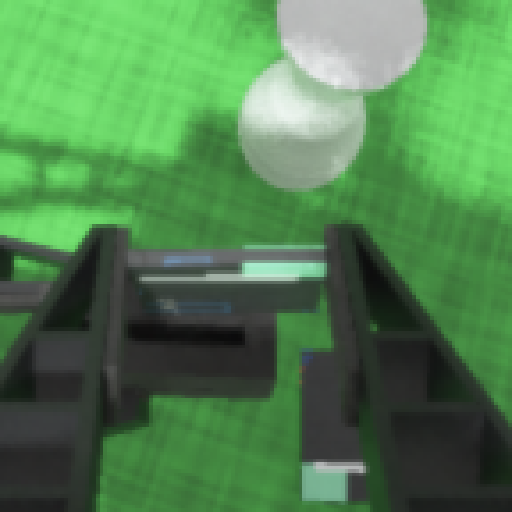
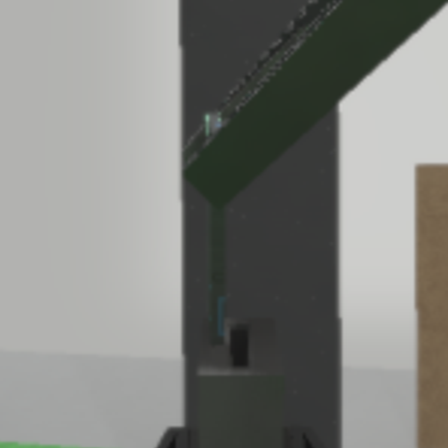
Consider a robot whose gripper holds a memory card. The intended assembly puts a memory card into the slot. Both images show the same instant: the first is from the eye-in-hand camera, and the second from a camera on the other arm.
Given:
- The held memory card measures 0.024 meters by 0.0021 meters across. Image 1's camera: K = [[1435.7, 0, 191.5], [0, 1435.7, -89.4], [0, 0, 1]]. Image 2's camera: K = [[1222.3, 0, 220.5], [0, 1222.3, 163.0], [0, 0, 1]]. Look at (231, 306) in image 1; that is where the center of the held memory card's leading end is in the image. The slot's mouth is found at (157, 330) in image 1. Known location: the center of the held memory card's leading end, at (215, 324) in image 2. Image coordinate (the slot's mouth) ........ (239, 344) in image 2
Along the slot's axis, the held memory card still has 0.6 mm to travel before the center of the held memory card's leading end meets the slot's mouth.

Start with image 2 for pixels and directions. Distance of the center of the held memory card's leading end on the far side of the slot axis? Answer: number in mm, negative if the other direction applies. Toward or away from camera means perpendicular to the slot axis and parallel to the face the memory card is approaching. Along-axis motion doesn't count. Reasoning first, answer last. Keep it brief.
Leading end at (215, 324), slot at (239, 344)
Gap along the axis ≈ 0.6 mm
Pushed straight in, it lands at (215, 327)
Its miss has a component of 16.2 px away from the camera
Scale that way ≈ 1.59 px/mm
Offset = 16.2 / 1.59 = 10.2 mm
Final answer: 10.2

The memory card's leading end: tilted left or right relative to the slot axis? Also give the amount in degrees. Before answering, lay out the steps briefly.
Leading end at (215, 324)
30 mm back along its center line: (215, 134)
If it were straight, that would be at (215, 133)
The difference has a component of 0.2 px right
At about 6.49 px/mm, that's 0.2 / 6.49 = 0.0 mm
Its tail end leans asin(0.0 / 30) = 0° that way
Final answer: 0 deg

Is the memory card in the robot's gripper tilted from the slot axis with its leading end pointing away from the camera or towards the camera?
away

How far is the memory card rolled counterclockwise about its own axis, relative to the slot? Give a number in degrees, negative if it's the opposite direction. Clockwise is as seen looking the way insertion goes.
2
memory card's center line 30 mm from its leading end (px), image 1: (226, 260)
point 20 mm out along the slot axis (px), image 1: (152, 303)
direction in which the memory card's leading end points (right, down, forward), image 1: [0.04, 0.43, 0.90]
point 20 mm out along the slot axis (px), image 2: (239, 210)
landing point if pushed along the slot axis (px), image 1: (230, 307)

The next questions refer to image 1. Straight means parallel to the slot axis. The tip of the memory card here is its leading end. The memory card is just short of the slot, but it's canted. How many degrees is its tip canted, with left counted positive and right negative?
-2°

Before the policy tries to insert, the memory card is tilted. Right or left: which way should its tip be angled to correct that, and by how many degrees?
Left, 2 degrees
